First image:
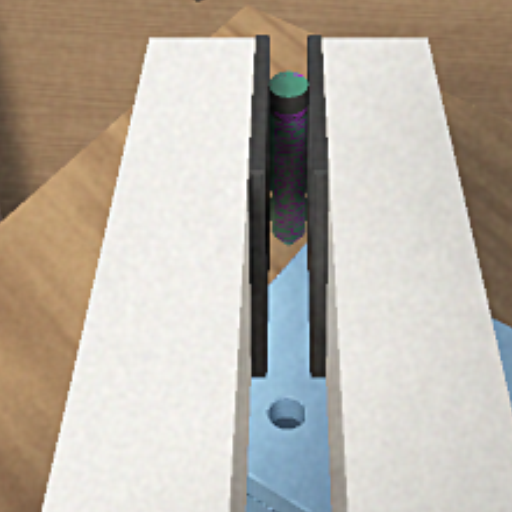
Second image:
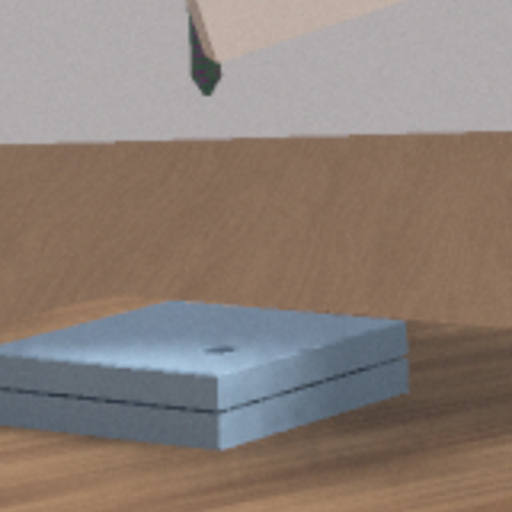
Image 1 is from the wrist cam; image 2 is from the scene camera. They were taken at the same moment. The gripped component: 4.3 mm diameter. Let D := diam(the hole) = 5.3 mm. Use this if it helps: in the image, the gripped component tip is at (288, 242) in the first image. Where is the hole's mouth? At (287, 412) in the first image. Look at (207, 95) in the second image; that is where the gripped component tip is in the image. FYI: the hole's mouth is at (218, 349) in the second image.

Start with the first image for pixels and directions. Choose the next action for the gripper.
It's lined up and straight, so slide it straight in.
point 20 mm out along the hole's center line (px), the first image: (288, 326)
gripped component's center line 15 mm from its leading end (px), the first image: (288, 156)
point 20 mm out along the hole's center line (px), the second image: (212, 211)
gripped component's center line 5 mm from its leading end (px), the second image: (205, 60)
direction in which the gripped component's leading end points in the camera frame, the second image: [0.06, 0.98, 0.16]
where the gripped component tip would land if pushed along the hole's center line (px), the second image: (217, 349)
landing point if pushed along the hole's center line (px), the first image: (286, 411)
